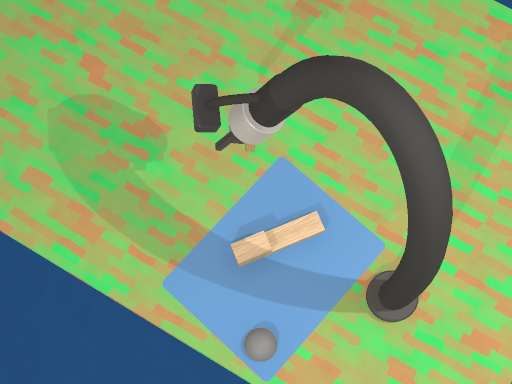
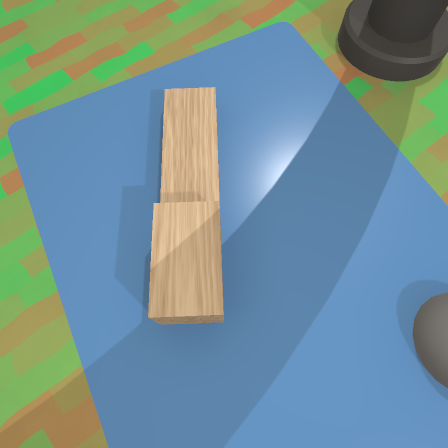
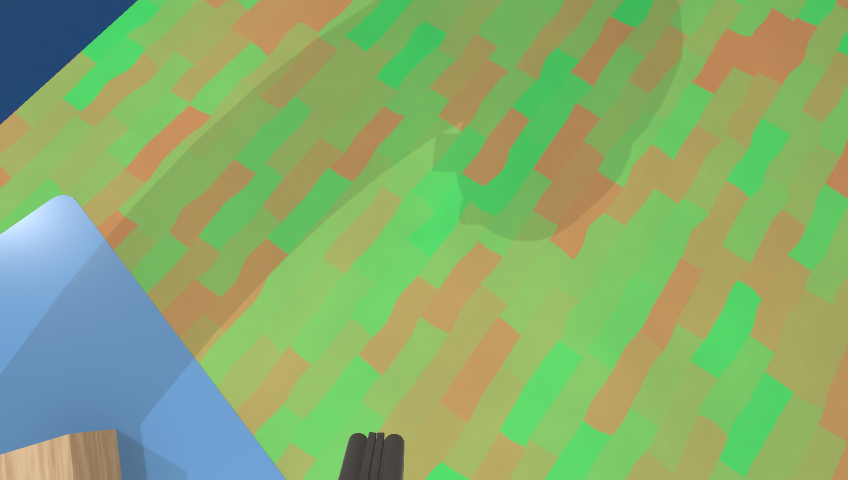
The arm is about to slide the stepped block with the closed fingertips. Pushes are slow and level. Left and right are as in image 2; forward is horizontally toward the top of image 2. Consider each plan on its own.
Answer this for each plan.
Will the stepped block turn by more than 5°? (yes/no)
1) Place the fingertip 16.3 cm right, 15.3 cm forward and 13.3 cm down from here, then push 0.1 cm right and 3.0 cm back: no
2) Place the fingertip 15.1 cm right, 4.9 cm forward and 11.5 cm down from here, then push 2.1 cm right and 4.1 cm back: no
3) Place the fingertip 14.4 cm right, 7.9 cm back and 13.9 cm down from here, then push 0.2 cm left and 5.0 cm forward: no
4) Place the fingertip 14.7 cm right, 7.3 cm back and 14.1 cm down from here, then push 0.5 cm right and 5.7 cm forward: no
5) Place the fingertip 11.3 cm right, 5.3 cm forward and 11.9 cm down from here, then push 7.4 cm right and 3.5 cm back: no
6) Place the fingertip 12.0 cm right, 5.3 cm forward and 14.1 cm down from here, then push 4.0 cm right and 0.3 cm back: yes
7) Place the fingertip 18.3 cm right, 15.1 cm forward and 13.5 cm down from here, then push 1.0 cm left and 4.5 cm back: no
